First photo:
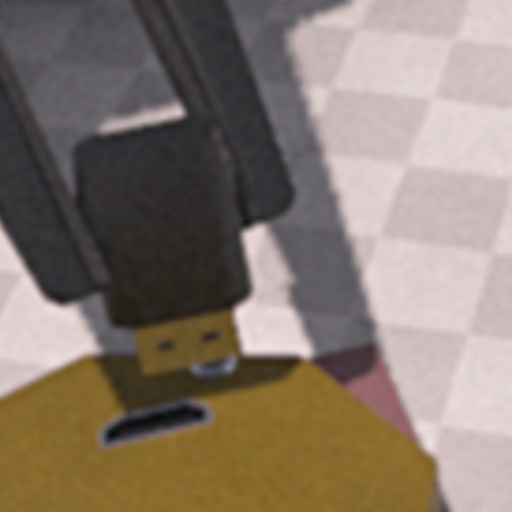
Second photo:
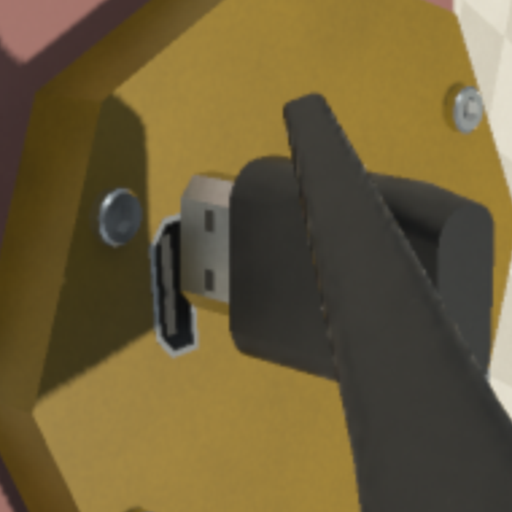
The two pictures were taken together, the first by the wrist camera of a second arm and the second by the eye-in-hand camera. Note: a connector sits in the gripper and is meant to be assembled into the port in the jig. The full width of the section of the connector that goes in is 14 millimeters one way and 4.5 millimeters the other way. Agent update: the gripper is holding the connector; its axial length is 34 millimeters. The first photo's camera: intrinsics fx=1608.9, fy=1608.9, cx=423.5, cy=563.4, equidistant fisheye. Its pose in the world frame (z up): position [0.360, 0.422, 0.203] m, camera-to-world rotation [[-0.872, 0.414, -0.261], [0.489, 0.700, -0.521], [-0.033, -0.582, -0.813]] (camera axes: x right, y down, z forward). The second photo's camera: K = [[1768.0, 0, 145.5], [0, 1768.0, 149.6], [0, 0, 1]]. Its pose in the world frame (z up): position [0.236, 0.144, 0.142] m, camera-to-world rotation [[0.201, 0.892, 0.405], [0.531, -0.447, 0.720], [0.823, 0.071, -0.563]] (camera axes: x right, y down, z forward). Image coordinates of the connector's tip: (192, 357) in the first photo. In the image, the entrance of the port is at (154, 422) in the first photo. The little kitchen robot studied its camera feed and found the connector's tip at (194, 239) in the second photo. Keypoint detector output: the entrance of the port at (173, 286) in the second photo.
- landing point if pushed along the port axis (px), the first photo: (201, 397)
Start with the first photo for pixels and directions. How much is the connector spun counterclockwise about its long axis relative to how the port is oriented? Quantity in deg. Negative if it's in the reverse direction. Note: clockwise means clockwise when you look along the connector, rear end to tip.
-4
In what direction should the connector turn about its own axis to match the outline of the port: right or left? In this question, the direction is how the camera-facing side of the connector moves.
right
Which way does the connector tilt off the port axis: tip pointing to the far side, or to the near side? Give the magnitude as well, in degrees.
0°
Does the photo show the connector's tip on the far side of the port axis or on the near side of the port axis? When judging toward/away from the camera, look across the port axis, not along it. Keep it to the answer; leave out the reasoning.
far side
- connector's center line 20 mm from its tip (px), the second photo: (344, 275)
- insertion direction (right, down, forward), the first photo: [0.09, 0.73, 0.68]
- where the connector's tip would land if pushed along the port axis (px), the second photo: (148, 230)
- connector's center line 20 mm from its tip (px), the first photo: (163, 233)
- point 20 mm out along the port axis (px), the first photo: (125, 301)
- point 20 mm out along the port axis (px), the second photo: (313, 320)
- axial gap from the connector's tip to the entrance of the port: 6.9 mm
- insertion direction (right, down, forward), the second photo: [-0.69, -0.11, 0.71]
